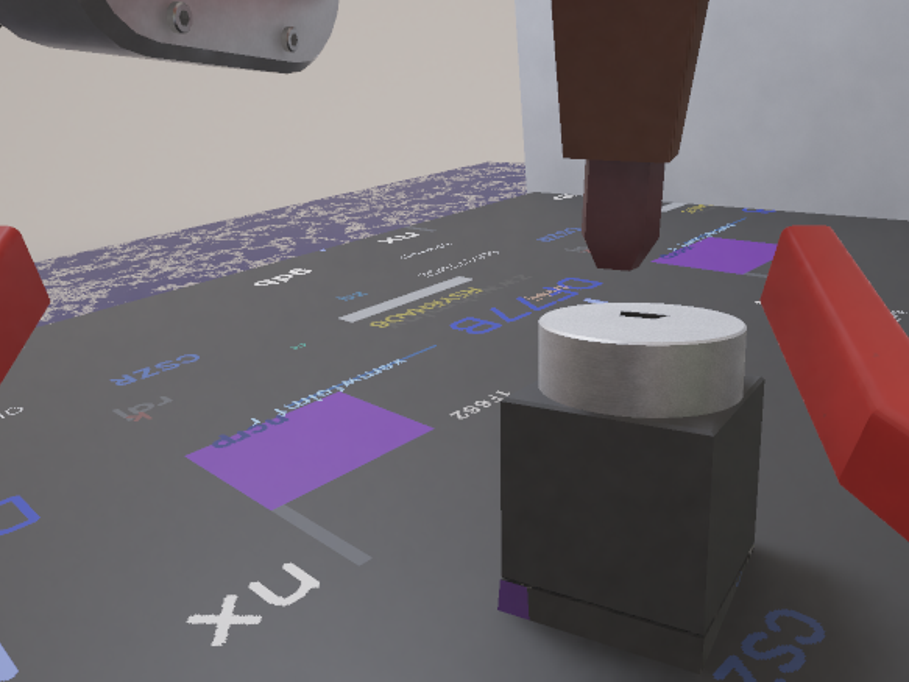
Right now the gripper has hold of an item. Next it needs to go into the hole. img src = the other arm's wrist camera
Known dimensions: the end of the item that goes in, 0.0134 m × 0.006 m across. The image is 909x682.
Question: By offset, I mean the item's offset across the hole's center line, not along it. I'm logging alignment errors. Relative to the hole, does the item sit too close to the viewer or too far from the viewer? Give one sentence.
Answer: It sits too close to the viewer.

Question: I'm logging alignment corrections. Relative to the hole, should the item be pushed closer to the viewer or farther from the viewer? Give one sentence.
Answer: It should be pushed farther from the viewer.

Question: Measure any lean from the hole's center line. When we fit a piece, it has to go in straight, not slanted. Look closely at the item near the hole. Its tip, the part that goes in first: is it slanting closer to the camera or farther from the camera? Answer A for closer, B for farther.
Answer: B

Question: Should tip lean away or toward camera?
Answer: toward

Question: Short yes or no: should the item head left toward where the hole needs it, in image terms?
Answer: No

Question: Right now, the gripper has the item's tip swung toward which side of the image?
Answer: Left

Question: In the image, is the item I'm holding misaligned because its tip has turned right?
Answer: No

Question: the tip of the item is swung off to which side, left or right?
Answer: left
